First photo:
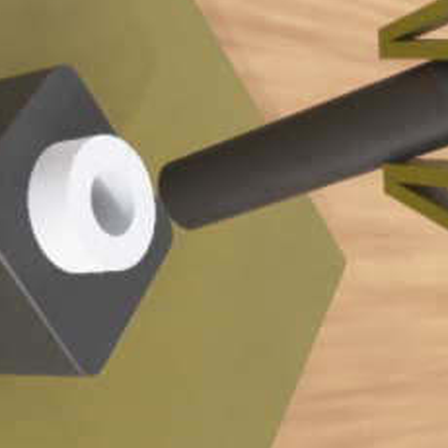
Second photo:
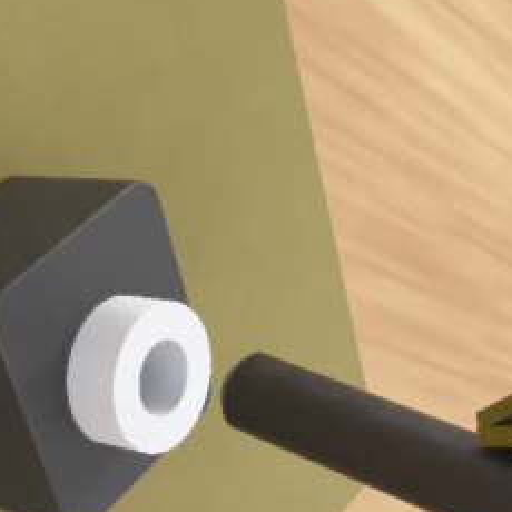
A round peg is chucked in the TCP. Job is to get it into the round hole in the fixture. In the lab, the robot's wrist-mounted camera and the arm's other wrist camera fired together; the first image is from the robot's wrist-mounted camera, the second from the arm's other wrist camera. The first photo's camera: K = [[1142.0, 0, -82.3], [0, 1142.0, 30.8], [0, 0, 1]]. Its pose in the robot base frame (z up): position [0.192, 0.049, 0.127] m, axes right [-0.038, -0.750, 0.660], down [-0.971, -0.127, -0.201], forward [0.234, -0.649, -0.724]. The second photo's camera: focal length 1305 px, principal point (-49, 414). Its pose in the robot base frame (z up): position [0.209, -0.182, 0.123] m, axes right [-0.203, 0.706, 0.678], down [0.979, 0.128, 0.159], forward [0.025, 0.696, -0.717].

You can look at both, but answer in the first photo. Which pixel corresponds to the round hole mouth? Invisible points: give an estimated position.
(113, 201)
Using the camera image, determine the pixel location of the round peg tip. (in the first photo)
(172, 199)
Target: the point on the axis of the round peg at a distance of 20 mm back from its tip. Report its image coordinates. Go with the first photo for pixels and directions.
(315, 147)
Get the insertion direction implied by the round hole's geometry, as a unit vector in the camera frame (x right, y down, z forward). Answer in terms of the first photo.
[-0.66, 0.20, 0.72]
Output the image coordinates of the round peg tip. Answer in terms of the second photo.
(237, 385)
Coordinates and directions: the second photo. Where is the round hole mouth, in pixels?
(164, 378)
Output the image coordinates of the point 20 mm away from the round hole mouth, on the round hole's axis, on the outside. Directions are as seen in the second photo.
(323, 406)
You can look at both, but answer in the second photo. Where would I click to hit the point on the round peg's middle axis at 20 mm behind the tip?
(405, 453)
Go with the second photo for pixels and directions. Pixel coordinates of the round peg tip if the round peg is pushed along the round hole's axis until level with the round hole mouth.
(166, 373)
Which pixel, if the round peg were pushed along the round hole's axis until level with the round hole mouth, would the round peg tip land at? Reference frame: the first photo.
(111, 206)
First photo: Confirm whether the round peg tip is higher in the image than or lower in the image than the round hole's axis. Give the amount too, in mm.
0.5 mm lower
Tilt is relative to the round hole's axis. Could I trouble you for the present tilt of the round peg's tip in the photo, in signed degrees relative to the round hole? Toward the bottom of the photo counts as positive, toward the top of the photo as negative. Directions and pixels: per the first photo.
+11°
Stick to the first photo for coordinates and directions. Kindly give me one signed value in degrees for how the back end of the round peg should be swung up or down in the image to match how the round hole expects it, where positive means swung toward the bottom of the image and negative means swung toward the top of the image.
+11°
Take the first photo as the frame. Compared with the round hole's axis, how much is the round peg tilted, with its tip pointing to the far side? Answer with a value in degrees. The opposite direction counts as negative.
+1
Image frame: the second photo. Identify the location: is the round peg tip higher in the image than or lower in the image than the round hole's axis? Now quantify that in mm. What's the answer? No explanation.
0.5 mm higher
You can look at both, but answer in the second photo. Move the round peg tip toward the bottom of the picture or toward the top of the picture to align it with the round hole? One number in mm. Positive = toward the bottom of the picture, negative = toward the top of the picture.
+0.5
